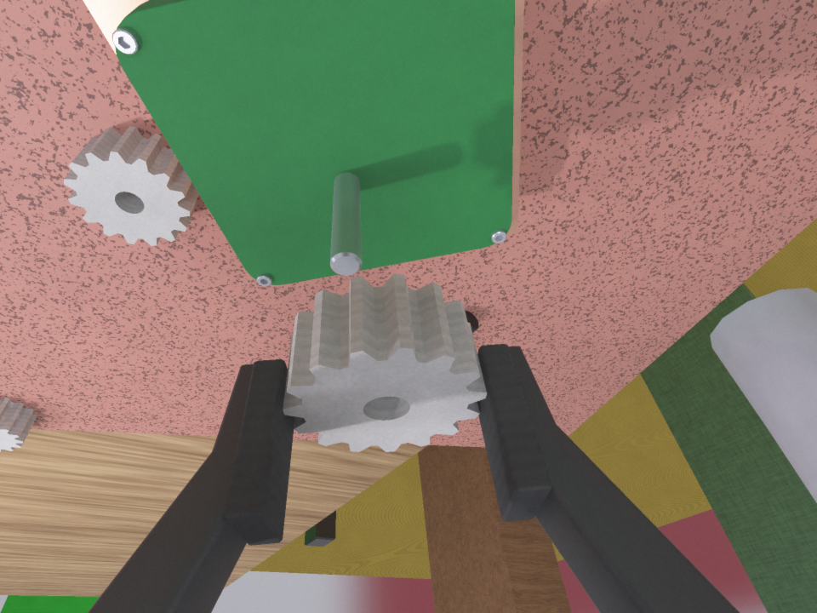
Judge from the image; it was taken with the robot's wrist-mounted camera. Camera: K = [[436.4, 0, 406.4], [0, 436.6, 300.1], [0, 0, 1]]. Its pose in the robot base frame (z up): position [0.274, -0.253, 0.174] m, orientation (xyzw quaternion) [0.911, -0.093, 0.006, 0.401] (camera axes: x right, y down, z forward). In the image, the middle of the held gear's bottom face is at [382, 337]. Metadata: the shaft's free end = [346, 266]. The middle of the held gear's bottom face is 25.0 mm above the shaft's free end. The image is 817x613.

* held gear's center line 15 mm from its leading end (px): [385, 390]
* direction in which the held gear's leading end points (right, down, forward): [-0.09, -0.73, 0.68]
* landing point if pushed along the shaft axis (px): [378, 269]

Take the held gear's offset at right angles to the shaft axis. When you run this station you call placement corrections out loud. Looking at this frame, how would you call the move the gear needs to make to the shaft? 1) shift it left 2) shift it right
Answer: 1

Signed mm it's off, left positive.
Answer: -9.0 mm

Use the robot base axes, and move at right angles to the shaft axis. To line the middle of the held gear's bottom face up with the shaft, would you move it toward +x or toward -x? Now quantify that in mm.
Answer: -x, 8.5 mm

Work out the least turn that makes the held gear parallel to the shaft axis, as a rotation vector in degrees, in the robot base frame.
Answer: [0, 0, 0]

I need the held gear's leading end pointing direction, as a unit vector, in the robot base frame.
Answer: [0.00, 0.00, -1.00]

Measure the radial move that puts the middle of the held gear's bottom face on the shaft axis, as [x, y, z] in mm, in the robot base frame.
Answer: [-8.5, 3.3, 0.0]

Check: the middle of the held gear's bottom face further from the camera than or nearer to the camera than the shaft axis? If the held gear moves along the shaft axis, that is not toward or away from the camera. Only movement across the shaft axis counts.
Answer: further

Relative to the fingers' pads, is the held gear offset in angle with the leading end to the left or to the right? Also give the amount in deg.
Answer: 0°

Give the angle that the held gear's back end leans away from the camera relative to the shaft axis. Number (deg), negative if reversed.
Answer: 0
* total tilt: 0°
